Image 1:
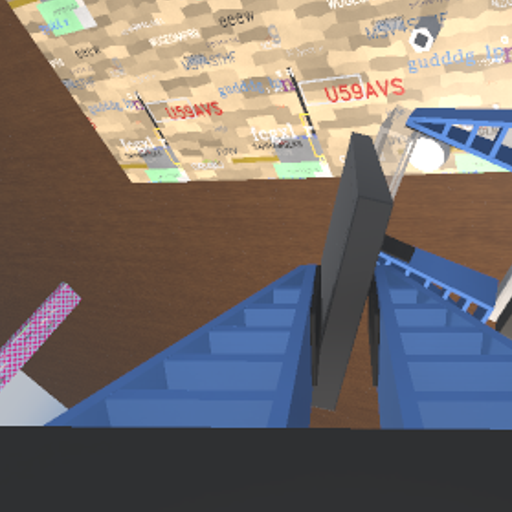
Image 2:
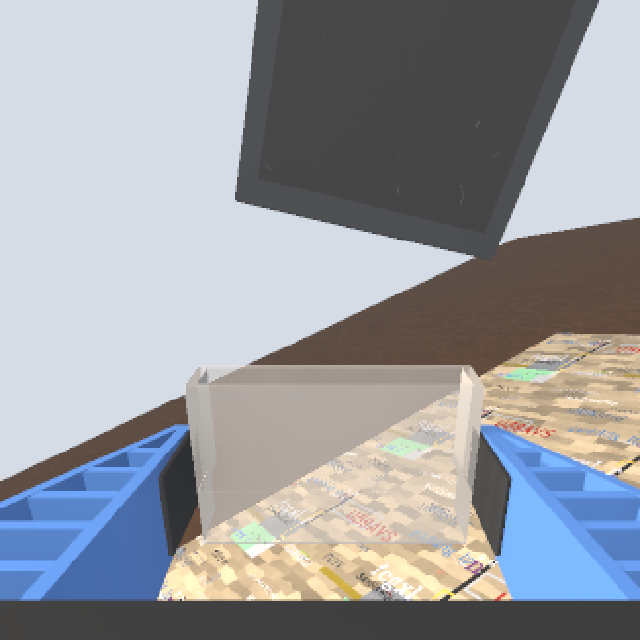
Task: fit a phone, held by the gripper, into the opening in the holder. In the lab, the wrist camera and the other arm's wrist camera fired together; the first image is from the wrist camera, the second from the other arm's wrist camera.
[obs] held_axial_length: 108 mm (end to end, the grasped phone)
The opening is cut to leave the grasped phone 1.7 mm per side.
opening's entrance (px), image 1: [373, 195]
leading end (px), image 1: [345, 200]
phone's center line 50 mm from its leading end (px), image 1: [345, 236]
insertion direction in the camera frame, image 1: [0.29, -0.53, 0.80]
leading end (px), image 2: [367, 227]
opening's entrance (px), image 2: [334, 375]
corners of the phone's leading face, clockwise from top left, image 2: [236, 191], [482, 248], [492, 261], [234, 201]
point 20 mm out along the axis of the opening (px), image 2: [334, 278]
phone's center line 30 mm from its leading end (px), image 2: [413, 51]
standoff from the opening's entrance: 29.0 mm
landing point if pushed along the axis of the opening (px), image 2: [363, 364]
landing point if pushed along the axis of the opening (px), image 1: [362, 175]
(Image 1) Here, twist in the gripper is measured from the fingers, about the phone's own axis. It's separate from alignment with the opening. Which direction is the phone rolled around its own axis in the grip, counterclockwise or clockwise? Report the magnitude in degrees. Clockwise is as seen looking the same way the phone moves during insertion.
clockwise, 14 deg
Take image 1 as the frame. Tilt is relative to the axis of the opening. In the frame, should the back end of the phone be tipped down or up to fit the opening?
down
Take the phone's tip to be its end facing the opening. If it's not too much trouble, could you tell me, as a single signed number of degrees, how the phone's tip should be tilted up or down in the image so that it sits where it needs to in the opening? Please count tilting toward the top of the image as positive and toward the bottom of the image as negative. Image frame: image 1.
+9°
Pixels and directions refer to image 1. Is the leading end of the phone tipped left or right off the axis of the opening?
left
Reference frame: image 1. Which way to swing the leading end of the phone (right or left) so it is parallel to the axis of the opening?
right
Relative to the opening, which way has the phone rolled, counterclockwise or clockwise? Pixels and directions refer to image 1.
counterclockwise
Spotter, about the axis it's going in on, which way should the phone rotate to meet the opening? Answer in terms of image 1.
Clockwise
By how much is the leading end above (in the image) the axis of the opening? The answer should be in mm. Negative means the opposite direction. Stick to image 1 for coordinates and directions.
8.7
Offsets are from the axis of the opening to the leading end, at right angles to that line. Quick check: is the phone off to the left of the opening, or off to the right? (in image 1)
It's off to the left.
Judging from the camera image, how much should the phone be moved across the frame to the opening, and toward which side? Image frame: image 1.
5.5 mm toward the right
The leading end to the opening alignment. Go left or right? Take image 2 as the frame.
left
